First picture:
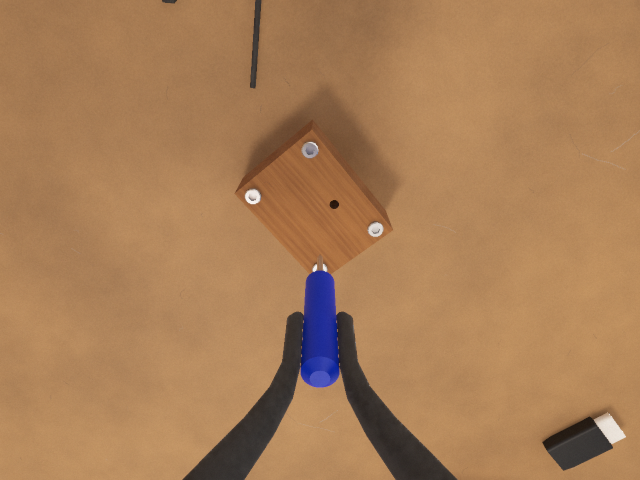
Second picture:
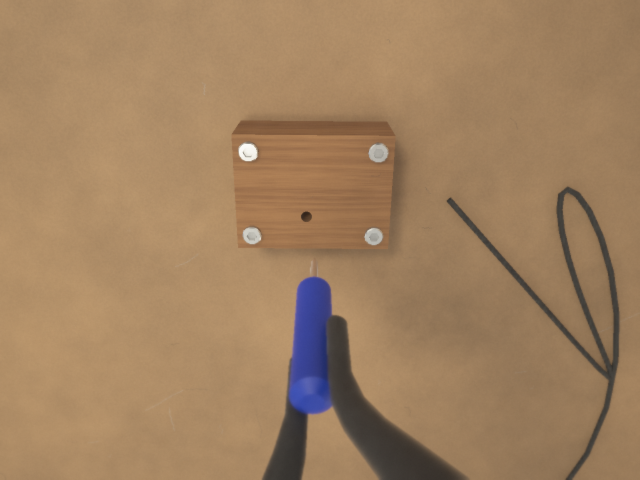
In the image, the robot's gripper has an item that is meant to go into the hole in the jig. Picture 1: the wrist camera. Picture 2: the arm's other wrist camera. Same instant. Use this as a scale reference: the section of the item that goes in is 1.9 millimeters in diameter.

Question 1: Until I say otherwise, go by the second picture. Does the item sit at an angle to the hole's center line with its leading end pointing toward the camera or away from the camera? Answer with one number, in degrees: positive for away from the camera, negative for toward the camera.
0
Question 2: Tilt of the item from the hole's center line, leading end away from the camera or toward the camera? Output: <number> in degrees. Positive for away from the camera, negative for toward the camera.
0
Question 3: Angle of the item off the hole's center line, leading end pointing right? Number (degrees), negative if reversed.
0
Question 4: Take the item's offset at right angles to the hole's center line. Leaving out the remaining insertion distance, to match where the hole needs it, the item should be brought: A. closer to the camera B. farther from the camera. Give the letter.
B
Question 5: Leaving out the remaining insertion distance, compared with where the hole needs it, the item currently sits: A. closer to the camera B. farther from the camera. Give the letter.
A
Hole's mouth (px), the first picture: [334, 204]
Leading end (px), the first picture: [320, 254]
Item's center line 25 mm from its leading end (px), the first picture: [320, 294]
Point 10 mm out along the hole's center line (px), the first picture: [335, 213]
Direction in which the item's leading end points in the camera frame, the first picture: [0.00, -0.41, 0.91]
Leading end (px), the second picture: [314, 258]
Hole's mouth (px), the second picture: [306, 216]
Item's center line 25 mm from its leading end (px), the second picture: [313, 305]
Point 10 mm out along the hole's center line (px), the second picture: [305, 227]
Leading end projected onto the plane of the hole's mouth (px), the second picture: [315, 202]
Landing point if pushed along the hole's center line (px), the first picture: [319, 206]
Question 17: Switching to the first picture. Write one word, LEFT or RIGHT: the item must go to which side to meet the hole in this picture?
RIGHT
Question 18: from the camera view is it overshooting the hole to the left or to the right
to the left
